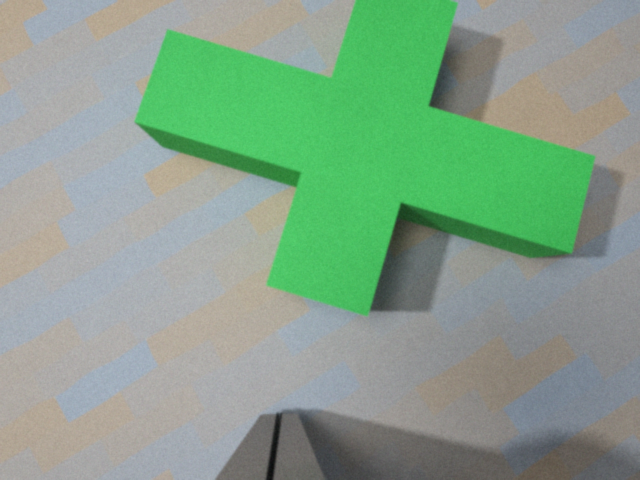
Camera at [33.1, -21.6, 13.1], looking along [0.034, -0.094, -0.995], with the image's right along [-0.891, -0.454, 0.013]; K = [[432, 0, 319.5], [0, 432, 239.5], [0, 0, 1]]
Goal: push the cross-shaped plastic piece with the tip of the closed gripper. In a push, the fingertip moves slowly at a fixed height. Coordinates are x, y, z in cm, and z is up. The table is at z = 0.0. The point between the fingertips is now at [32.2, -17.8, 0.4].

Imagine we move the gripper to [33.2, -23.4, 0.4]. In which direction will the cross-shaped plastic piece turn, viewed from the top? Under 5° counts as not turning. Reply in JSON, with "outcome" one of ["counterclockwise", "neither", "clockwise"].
{"outcome": "neither"}
